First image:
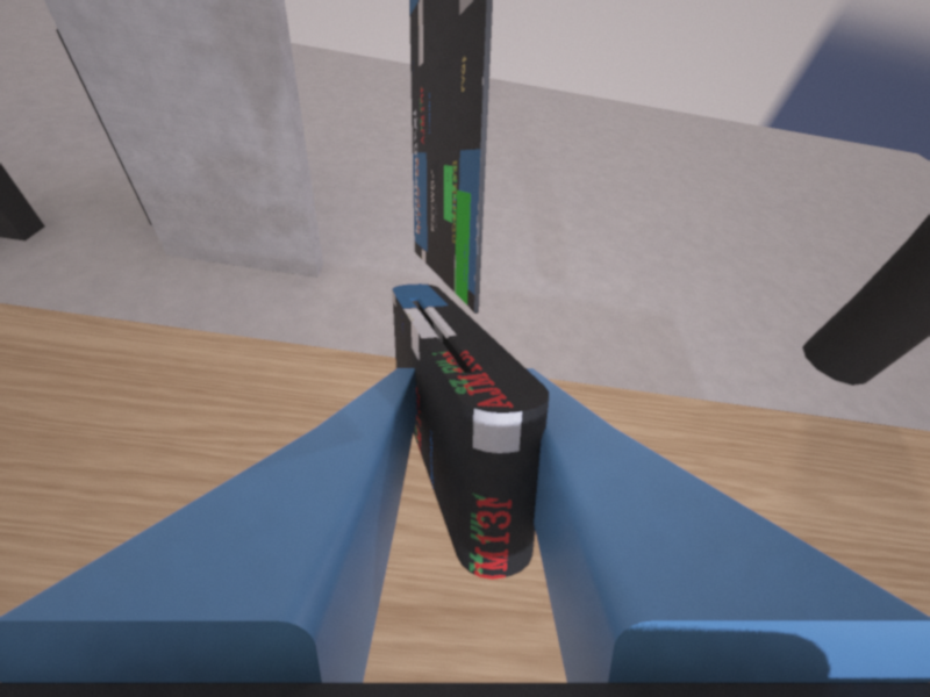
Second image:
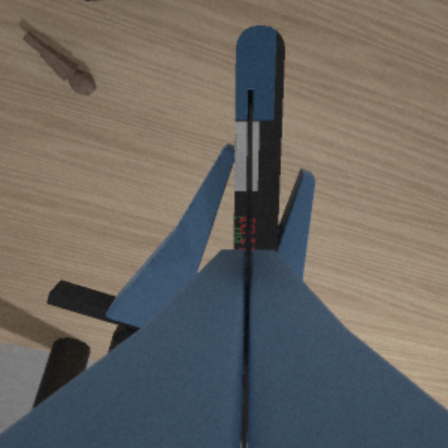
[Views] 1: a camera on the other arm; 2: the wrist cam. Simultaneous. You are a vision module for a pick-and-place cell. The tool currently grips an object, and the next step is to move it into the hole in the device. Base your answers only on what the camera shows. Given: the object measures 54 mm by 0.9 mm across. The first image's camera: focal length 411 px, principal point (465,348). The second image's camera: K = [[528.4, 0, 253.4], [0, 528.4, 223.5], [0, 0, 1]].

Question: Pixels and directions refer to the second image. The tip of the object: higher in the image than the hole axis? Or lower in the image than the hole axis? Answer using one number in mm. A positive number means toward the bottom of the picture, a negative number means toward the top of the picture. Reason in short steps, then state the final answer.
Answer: Tip at (249,187), hole at (249,170)
Gap along the axis ≈ 13.2 mm
Pushed straight in, it lands at (249,177)
Its miss has a component of 7.2 px toward the bottom of the picture
Scale that way ≈ 2.79 px/mm
Offset = 7.2 / 2.79 = 2.6 mm
Final answer: 2.6
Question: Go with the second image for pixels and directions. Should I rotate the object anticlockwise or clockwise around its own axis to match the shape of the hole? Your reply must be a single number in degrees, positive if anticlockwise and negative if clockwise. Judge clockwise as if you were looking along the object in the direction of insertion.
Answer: 0
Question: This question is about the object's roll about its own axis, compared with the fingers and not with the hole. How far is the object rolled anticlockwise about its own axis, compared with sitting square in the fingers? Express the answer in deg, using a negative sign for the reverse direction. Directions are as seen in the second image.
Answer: 0
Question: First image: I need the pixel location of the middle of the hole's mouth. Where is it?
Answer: (435,326)
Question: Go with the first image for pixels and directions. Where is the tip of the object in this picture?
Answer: (438,275)
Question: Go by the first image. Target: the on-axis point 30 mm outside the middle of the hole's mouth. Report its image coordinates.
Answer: (434,198)
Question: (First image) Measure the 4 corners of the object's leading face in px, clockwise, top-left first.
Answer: (415,253), (418,253), (476,311), (471,311)
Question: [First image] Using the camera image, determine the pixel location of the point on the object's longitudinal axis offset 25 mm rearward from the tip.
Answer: (439,157)
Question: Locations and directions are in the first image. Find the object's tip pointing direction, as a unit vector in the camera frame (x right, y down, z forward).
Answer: [-0.03, 0.91, 0.41]
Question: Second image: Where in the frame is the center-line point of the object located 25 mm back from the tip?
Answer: (248,214)
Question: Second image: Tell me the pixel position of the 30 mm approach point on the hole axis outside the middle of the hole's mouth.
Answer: (248,193)
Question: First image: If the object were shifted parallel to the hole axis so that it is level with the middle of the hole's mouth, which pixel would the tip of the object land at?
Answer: (439,329)
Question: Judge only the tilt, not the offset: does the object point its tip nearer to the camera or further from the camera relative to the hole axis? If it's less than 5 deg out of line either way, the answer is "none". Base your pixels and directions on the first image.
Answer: none
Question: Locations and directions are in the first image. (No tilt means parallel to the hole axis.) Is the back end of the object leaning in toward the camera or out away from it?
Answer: toward
